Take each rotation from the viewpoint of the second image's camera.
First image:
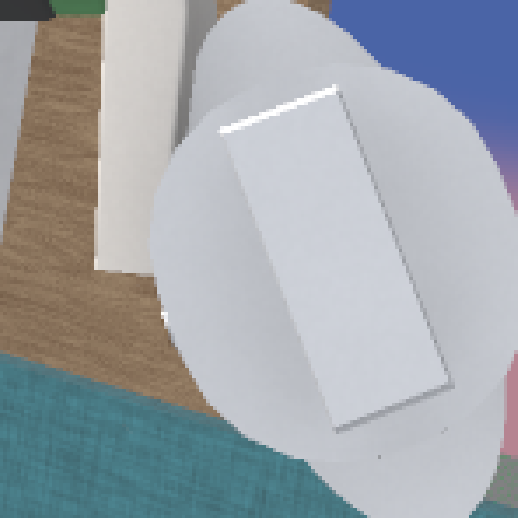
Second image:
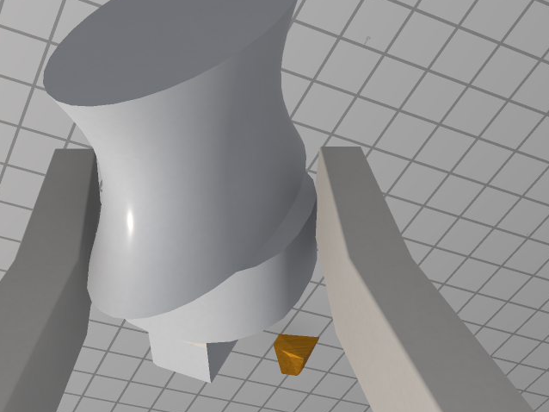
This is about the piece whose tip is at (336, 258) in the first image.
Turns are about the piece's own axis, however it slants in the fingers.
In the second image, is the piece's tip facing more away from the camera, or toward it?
Away
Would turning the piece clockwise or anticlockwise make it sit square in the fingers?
Anticlockwise
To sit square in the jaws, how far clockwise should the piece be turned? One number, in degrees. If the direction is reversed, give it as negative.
-27
